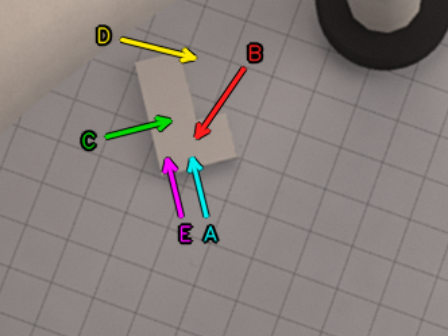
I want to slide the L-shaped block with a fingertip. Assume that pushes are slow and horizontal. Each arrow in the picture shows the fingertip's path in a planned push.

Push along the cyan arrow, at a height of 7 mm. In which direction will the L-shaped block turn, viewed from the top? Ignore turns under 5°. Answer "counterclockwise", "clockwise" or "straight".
straight
